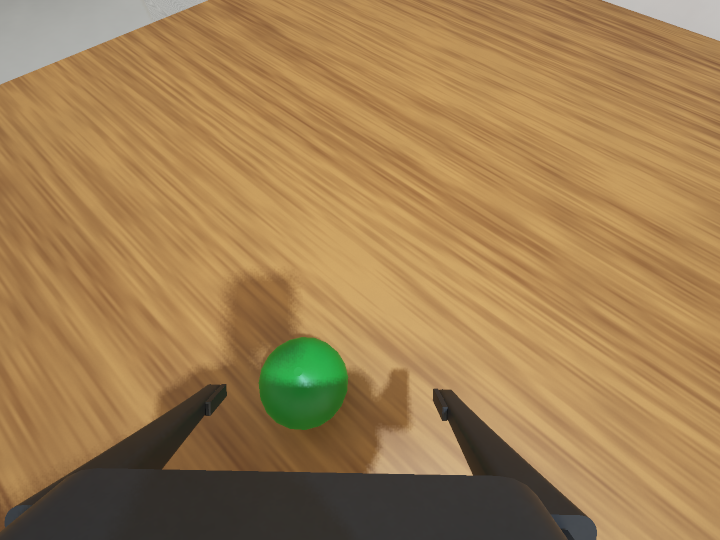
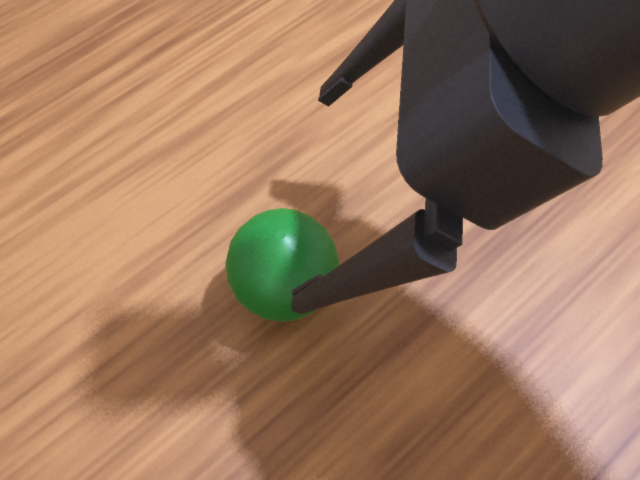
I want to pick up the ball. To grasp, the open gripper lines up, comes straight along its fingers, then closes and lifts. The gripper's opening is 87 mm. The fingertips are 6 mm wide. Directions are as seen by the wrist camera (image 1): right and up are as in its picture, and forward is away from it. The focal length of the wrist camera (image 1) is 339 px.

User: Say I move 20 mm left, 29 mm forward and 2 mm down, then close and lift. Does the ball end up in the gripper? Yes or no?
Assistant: Yes

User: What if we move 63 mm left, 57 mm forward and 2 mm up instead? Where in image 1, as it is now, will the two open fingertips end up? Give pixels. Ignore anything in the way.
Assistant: [157, 352] and [305, 355]

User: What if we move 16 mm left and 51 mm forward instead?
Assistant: [233, 359] and [385, 362]

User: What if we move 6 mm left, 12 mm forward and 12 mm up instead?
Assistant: [224, 354] and [414, 358]
